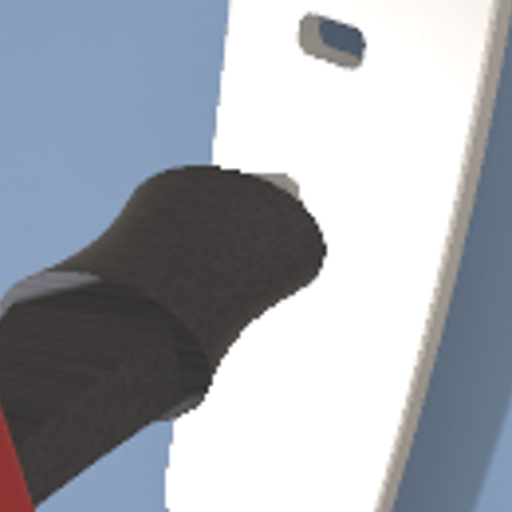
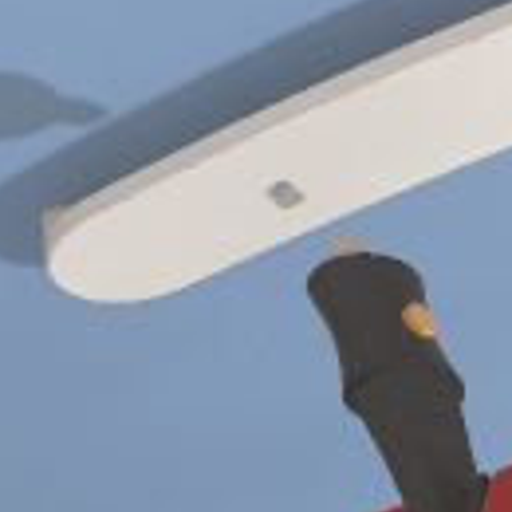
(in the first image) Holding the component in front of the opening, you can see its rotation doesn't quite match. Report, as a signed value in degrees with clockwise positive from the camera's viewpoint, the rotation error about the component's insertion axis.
-17.6 degrees
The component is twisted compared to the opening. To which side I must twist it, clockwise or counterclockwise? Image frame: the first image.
Clockwise
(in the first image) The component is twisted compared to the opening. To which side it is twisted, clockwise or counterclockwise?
Counterclockwise
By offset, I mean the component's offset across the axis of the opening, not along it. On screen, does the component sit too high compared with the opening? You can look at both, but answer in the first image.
No
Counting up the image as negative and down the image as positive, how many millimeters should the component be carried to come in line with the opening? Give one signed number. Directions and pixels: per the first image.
-9.4 mm
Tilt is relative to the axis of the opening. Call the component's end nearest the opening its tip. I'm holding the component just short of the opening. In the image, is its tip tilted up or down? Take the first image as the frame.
Up
